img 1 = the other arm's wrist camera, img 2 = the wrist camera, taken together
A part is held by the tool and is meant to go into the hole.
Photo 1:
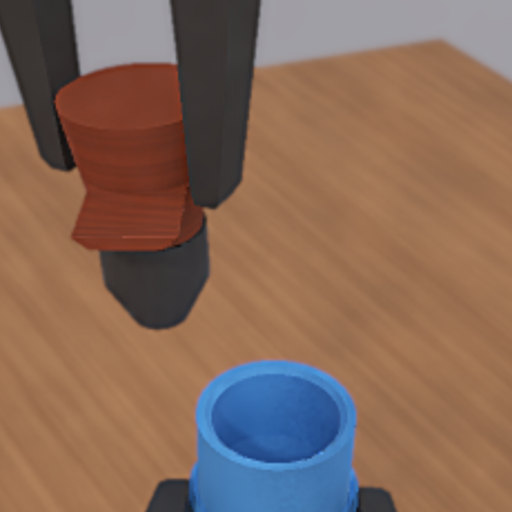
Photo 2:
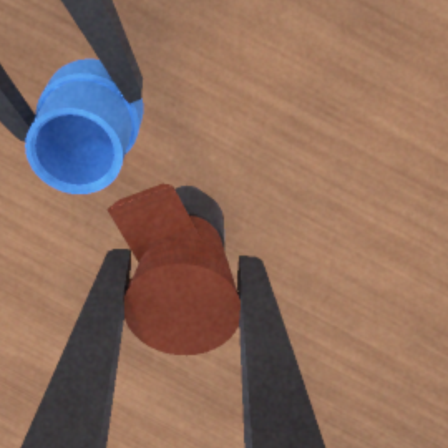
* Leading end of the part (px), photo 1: (161, 313)
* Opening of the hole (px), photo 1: (276, 411)
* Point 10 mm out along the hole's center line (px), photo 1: (278, 355)
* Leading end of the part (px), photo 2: (187, 202)
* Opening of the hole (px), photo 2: (73, 152)
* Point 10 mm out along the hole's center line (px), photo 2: (63, 176)
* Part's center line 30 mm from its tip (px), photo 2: (183, 291)
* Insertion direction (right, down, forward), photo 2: [0.12, -0.47, 0.87]
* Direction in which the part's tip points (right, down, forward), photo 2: [0.07, -0.47, 0.88]
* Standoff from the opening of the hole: 0.4 mm
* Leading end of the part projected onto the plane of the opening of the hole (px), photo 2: (187, 201)
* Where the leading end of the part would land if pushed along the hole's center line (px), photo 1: (161, 314)
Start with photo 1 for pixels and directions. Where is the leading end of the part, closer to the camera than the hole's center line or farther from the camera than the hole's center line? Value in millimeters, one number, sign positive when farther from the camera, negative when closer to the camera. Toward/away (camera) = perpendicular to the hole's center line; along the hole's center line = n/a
21.8
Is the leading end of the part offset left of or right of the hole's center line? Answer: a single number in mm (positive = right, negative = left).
-16.2
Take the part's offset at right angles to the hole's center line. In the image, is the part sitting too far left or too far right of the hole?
Left
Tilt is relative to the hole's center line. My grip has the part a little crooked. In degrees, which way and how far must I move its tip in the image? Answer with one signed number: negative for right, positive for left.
3°
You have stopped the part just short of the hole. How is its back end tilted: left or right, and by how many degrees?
Left, 3°
